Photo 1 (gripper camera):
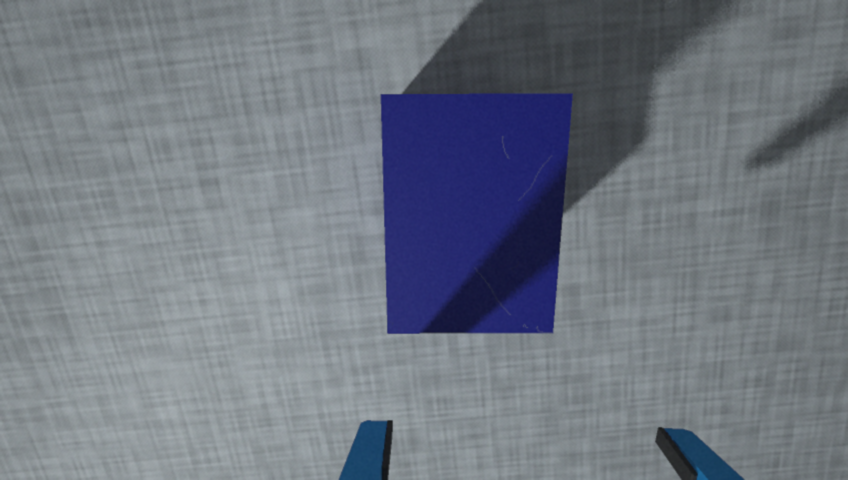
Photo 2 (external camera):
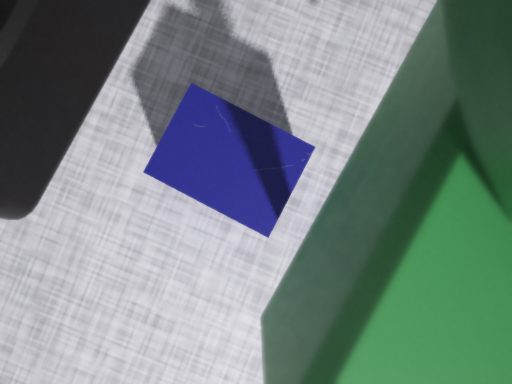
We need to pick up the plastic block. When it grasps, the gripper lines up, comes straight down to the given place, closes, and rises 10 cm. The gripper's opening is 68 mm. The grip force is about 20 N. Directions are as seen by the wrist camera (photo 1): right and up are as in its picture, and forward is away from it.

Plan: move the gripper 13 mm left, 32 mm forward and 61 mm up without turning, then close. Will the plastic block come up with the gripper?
Yes

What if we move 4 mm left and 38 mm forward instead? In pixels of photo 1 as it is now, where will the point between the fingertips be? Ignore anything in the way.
(487, 383)

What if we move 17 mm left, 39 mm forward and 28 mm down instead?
(451, 463)

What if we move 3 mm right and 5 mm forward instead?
(530, 423)

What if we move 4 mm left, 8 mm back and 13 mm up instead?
(517, 392)

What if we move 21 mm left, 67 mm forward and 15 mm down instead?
(435, 399)

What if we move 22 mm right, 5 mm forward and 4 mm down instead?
(602, 436)
